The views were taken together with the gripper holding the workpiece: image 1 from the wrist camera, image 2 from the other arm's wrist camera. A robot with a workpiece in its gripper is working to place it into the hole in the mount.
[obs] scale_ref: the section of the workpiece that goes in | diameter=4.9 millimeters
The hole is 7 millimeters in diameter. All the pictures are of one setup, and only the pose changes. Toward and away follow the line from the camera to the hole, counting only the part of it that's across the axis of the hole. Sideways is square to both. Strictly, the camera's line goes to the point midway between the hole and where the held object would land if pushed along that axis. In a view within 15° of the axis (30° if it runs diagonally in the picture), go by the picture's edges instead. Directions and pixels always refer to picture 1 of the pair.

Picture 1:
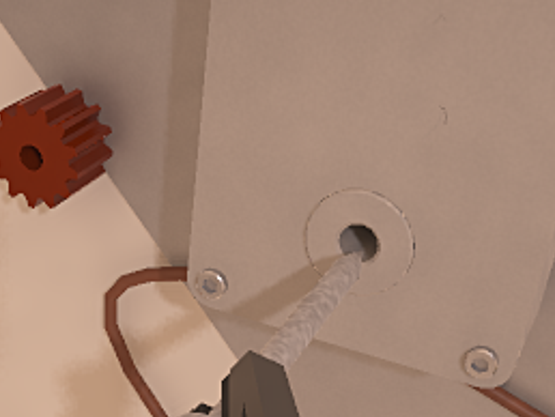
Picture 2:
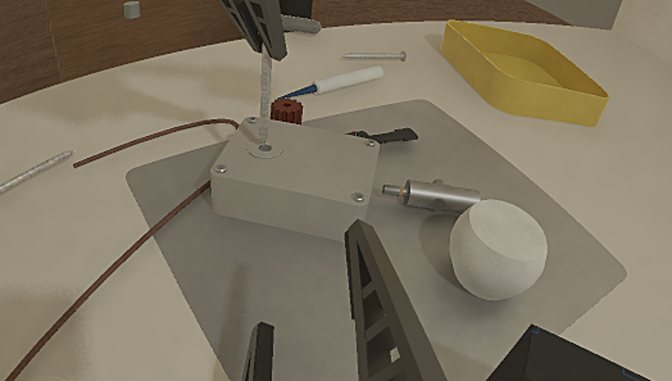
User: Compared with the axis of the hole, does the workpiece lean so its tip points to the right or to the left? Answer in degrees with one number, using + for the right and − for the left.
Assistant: 0

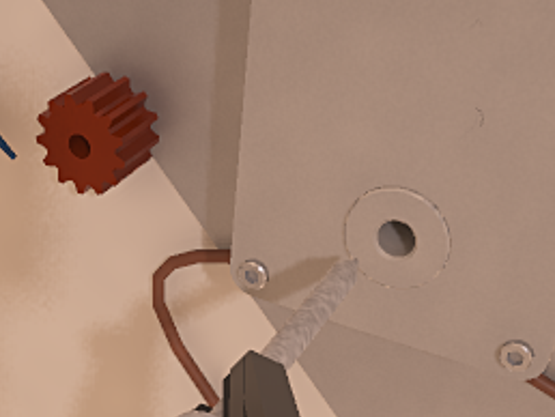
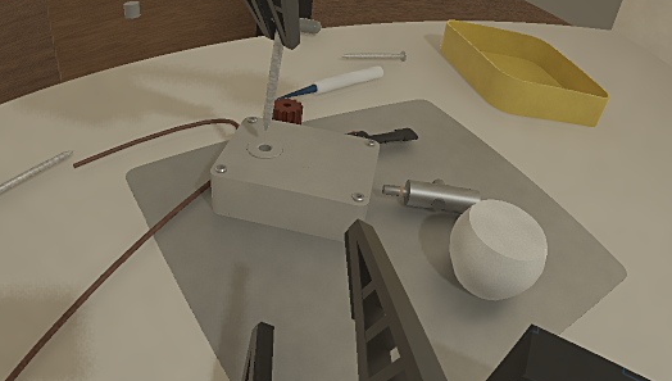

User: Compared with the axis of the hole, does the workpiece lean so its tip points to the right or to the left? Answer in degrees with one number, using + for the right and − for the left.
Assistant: 0

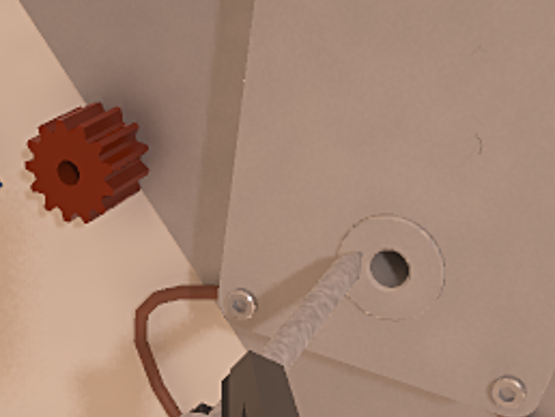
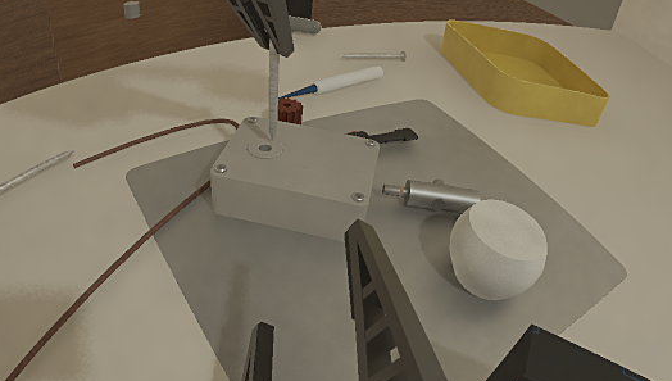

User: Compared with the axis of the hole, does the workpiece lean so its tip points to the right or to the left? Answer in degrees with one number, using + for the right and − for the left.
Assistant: -2
